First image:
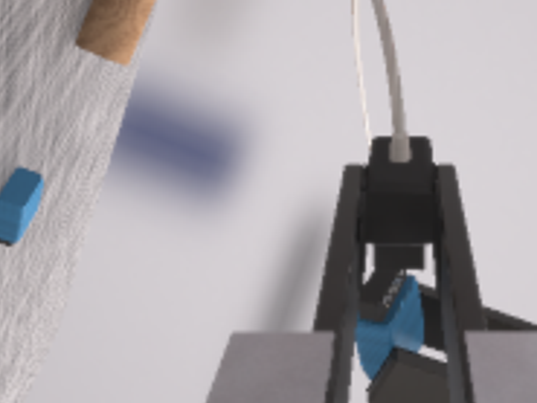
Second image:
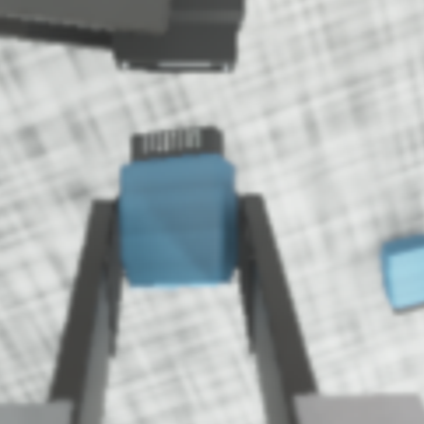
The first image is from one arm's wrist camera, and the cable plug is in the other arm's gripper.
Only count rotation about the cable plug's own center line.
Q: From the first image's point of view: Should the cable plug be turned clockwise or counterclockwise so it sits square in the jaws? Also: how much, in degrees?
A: 21° counterclockwise
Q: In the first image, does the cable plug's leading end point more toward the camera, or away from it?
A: toward
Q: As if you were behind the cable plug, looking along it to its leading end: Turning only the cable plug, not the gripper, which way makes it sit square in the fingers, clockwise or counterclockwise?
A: clockwise
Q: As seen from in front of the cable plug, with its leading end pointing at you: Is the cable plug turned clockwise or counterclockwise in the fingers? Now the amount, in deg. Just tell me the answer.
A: 21° clockwise
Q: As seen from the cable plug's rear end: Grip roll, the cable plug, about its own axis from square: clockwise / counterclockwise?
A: counterclockwise
